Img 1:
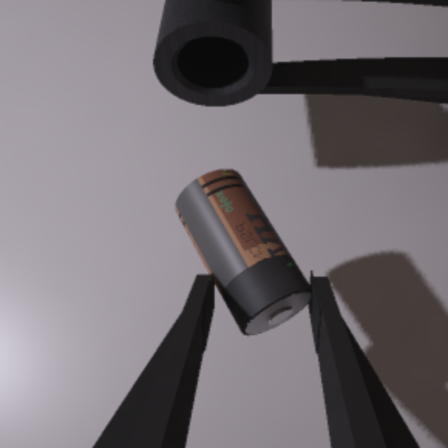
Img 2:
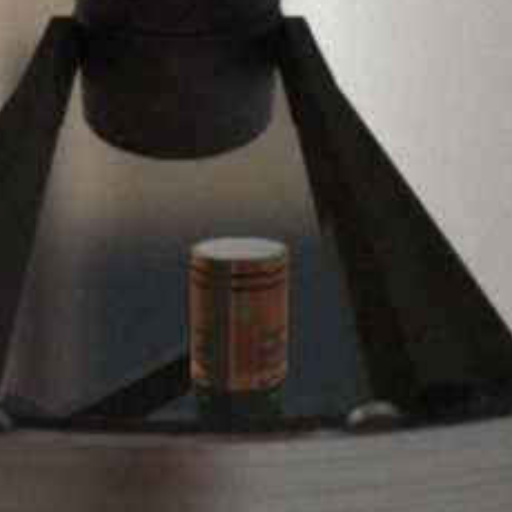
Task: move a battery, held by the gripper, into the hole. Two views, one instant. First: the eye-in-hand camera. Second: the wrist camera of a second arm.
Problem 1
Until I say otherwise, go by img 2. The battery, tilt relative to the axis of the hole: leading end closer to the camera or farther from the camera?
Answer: Farther
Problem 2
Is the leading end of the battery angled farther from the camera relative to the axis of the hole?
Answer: Yes
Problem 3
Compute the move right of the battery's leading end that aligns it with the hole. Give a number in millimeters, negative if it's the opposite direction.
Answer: -16.4
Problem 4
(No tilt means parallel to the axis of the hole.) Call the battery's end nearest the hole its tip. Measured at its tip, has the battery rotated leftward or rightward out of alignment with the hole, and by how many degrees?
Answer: Leftward, 2°
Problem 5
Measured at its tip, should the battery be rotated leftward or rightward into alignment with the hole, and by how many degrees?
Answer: Rightward, 2°
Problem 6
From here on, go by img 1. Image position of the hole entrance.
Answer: (212, 67)
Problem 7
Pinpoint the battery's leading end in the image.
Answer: (208, 193)
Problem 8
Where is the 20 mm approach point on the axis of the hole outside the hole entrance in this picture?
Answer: (209, 106)
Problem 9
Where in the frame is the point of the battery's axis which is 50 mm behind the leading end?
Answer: (278, 314)
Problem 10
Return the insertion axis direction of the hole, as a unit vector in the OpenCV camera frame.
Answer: [0.00, -0.88, 0.48]
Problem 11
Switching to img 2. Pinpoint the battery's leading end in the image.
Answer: (239, 247)
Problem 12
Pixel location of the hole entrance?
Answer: (178, 104)
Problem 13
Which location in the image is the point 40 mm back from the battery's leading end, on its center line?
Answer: (238, 382)
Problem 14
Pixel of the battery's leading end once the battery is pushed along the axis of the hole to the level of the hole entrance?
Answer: (247, 104)
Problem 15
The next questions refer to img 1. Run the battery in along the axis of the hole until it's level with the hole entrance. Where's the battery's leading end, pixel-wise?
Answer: (215, 96)
